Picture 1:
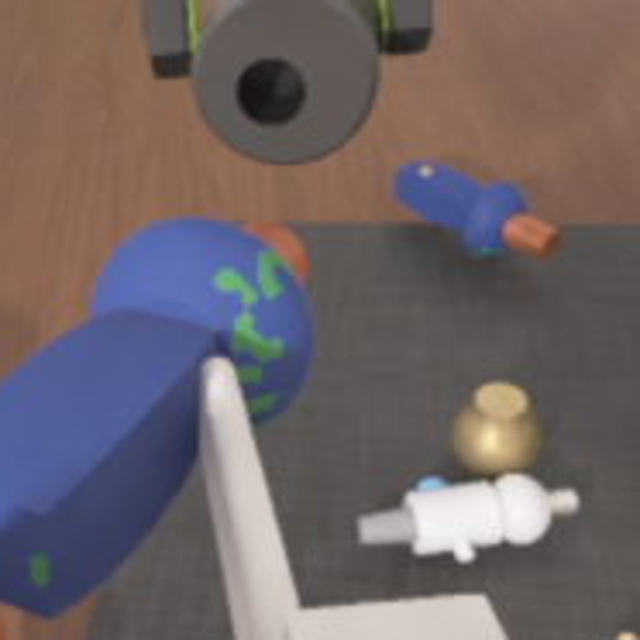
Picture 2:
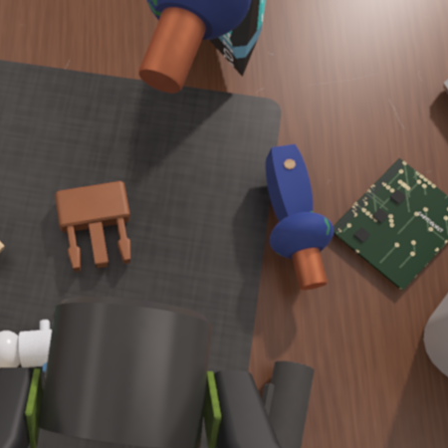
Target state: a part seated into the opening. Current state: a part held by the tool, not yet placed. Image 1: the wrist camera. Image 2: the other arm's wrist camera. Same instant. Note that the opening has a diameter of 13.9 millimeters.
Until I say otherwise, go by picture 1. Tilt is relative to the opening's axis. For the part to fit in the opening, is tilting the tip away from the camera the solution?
No

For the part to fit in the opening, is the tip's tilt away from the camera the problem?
Yes

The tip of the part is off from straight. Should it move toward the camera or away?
toward

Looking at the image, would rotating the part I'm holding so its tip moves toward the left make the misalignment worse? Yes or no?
No

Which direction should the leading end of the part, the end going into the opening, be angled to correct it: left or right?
left

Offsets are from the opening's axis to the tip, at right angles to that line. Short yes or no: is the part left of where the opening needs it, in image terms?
No

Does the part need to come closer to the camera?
Yes.

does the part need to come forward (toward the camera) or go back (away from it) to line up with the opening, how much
forward, 1.1 mm
